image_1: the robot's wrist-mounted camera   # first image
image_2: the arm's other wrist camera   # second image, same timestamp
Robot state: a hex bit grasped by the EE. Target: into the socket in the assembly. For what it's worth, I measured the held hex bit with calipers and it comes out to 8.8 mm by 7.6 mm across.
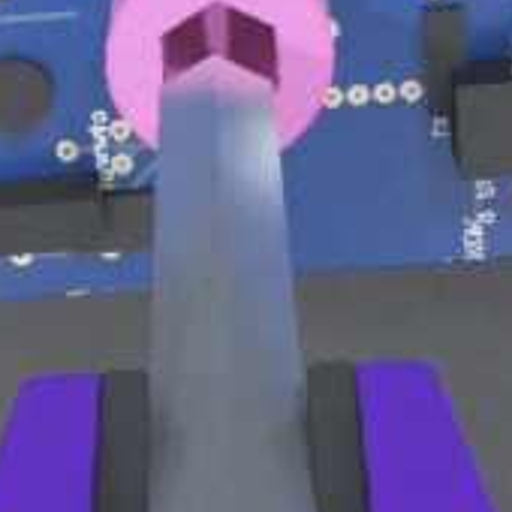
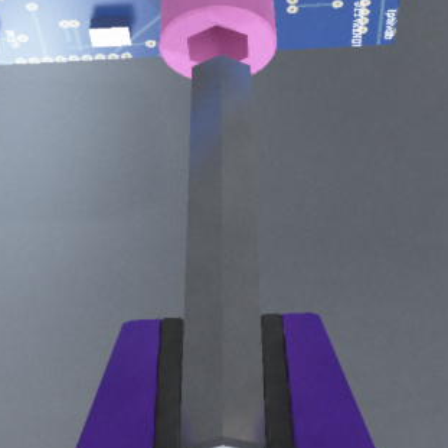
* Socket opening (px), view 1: (220, 63)
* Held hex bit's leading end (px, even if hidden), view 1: (215, 110)
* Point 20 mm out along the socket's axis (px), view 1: (223, 209)
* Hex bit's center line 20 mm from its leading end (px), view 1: (222, 290)
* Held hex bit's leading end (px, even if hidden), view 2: (221, 74)
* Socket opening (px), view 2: (218, 47)
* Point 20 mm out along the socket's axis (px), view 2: (220, 179)
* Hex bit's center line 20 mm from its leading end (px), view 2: (222, 211)
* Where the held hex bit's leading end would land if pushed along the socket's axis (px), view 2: (220, 43)
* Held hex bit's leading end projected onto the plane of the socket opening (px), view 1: (215, 76)
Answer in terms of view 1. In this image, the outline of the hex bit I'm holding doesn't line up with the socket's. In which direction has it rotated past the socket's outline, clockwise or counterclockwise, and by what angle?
Clockwise, 2.4°.
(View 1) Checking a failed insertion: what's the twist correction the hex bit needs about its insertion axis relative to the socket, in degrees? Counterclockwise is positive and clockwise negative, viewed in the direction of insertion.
2.4°
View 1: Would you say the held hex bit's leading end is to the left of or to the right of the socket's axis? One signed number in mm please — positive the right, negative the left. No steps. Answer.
-0.4
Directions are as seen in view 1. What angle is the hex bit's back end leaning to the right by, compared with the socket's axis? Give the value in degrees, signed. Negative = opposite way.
0.7
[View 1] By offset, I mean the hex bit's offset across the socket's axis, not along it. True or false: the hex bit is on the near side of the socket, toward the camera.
False
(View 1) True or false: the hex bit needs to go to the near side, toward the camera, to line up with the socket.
True
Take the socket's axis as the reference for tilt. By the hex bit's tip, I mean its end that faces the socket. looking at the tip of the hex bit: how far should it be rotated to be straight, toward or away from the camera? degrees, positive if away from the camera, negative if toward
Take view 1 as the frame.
+2.9°
